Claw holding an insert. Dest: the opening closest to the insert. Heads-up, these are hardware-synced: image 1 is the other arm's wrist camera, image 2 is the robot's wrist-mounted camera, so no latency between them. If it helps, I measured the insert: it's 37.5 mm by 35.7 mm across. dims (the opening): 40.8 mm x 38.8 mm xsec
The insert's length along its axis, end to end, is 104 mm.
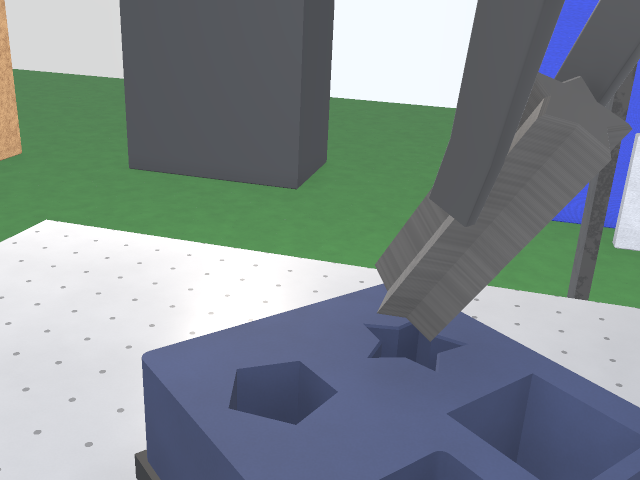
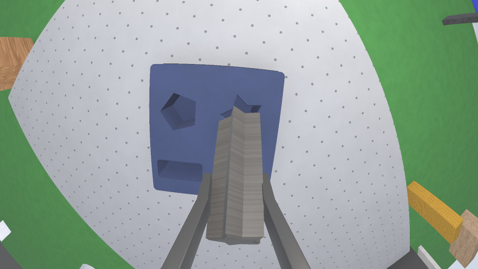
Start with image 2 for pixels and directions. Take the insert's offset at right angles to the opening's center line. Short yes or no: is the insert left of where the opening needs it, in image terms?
Yes
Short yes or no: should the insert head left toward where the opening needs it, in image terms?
No
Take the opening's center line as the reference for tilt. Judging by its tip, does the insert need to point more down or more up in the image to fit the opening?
down
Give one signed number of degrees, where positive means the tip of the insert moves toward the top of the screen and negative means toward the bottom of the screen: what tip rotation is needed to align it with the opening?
-34
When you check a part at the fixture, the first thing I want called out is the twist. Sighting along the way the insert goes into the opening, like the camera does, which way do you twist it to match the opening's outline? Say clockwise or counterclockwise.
clockwise
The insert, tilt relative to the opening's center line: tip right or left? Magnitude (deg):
3° right
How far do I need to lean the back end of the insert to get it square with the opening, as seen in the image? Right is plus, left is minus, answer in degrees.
3°
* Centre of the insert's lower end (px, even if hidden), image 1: [410, 299]
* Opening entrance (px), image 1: [411, 341]
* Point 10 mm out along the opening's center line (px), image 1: [413, 319]
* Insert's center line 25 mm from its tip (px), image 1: [442, 263]
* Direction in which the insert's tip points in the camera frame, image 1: [-0.36, 0.60, 0.71]
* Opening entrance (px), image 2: [242, 117]
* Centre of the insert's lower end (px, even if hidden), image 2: [240, 120]
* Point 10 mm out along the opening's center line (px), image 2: [242, 119]
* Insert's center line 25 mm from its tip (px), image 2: [240, 142]
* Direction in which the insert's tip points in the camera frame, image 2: [0.04, -0.77, 0.63]
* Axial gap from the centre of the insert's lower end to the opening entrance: 19.4 mm
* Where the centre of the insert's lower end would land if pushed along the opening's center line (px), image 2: [240, 116]
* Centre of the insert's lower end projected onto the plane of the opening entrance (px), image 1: [406, 342]
